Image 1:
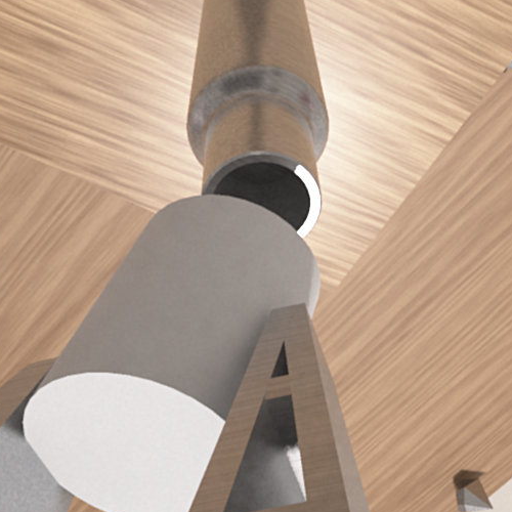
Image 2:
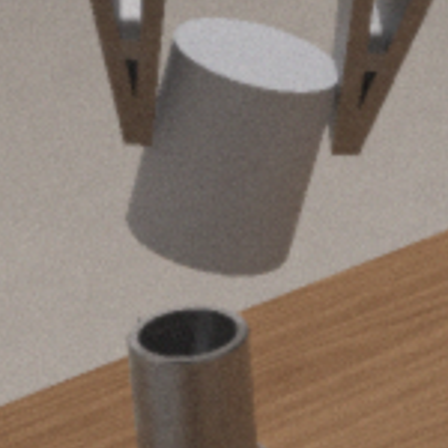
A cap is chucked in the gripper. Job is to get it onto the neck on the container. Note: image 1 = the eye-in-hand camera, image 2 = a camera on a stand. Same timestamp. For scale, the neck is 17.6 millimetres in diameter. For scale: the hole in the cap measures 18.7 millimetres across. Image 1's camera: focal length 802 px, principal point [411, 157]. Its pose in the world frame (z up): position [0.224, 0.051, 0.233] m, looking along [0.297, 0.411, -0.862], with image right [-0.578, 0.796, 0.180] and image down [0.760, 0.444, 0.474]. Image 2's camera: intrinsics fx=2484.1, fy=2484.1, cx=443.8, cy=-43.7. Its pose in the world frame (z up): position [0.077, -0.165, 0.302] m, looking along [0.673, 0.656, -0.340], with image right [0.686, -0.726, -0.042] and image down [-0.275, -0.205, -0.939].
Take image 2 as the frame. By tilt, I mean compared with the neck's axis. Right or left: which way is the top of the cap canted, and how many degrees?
Right, 18.3 degrees
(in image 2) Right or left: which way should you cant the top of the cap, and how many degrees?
Left, 18.3 degrees
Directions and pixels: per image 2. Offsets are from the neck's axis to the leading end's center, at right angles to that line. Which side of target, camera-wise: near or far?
Near.
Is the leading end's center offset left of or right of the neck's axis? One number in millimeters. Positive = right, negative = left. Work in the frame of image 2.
3.9
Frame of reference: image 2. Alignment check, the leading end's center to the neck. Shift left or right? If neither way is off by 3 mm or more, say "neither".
left
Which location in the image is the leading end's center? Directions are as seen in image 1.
[230, 268]
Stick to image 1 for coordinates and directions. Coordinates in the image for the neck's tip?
[262, 204]
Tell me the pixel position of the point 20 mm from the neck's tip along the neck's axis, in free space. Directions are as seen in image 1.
[265, 289]
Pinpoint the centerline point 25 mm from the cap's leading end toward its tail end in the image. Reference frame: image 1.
[153, 428]
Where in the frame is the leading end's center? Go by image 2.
[206, 236]
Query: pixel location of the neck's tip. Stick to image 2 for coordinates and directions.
[187, 332]
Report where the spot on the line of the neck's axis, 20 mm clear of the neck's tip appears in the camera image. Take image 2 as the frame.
[176, 206]
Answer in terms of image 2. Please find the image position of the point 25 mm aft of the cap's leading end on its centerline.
[251, 76]
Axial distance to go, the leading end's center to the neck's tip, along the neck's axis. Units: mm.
15.8 mm
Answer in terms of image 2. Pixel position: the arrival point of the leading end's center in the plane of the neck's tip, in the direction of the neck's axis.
[215, 335]
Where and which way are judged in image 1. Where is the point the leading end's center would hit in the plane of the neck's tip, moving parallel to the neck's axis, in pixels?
[232, 203]
